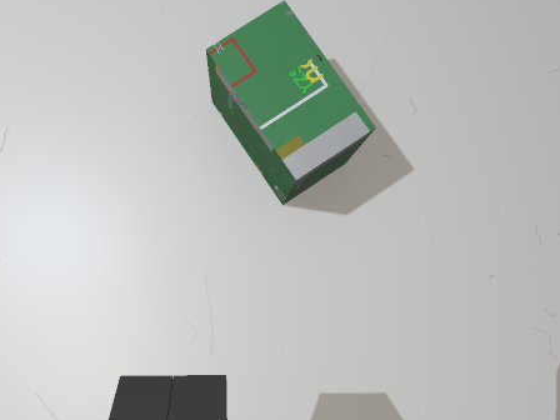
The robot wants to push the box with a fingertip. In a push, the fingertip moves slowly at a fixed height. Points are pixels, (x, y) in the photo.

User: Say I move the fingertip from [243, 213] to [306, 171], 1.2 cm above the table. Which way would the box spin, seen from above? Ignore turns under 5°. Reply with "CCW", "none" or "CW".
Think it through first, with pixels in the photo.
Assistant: In the photo, it goes mostly right.
The center of mass is at [283, 113]. Projected to the push's height, it's at [280, 125].
The push's line passes below the center of mass.
Pushing right, below the center of mass, turns it counterclockwise.
Answer: CCW
